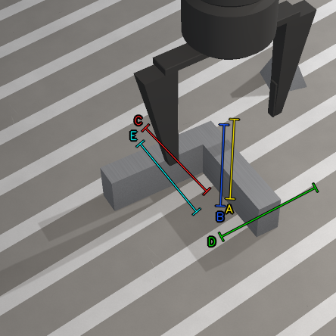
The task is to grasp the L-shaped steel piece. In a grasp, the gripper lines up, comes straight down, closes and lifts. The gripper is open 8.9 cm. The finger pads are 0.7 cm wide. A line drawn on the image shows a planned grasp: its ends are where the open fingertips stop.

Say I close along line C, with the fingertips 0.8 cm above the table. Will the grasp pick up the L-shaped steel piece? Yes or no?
Yes
